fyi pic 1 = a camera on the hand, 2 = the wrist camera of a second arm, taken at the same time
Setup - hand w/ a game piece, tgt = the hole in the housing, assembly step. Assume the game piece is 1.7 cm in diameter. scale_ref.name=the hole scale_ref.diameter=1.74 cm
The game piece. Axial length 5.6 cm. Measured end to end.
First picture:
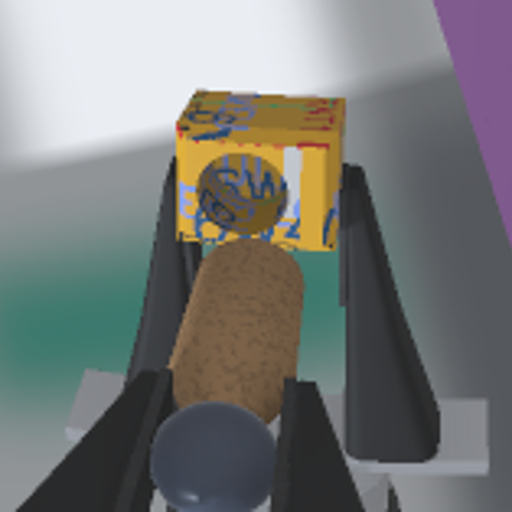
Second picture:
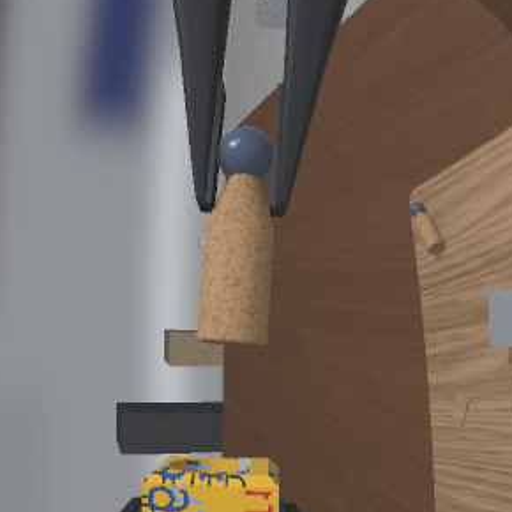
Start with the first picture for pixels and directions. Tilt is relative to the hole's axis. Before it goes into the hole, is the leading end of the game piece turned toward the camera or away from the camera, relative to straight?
away

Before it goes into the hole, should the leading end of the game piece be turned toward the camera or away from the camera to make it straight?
toward

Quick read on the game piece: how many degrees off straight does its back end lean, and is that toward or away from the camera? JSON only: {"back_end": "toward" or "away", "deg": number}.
{"back_end": "toward", "deg": 3}

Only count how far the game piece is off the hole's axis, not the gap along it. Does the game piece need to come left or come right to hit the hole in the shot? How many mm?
Left, 6.3 mm

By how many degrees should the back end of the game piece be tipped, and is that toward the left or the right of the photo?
3°, toward the left.

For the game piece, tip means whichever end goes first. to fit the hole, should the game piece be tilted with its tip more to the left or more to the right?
right

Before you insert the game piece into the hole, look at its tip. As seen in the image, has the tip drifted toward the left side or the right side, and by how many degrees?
The left side, 3 degrees
